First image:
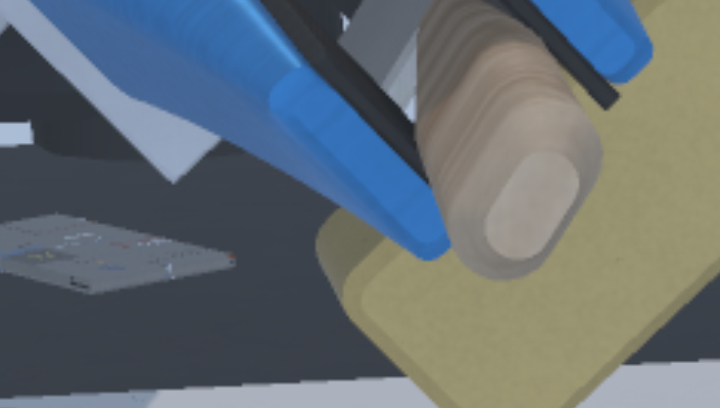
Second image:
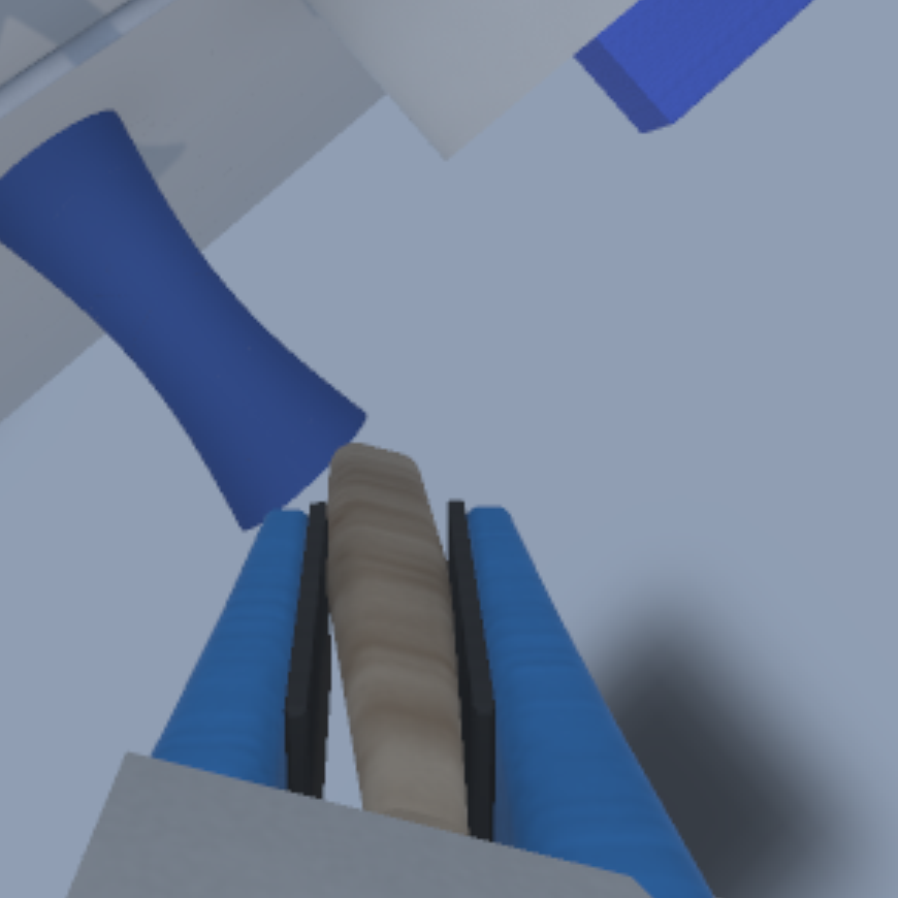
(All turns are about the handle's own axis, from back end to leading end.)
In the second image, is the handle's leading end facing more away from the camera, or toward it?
away
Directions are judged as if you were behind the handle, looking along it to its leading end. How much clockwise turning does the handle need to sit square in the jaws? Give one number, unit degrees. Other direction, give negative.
-15
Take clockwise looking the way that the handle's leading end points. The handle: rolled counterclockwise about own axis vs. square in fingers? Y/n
no
